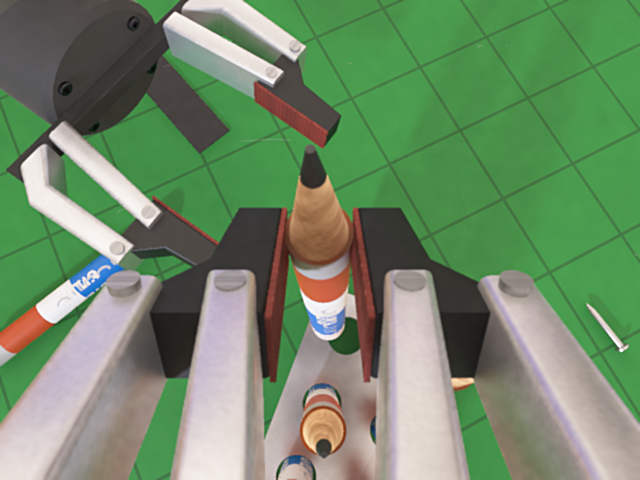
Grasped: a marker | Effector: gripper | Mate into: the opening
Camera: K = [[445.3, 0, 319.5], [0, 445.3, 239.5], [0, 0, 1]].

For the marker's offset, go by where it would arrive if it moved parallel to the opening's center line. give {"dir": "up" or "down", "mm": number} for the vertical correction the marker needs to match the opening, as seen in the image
{"dir": "down", "mm": 4.4}

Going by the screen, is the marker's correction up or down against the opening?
The correction is down on the screen.

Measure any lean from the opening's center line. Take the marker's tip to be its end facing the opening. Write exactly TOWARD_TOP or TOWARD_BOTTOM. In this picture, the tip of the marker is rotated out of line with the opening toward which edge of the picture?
TOWARD_BOTTOM

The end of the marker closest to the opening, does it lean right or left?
It leans right.

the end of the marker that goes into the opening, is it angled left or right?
right

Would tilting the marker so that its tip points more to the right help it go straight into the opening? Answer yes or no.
no

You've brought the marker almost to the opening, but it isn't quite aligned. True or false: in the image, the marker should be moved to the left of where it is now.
False
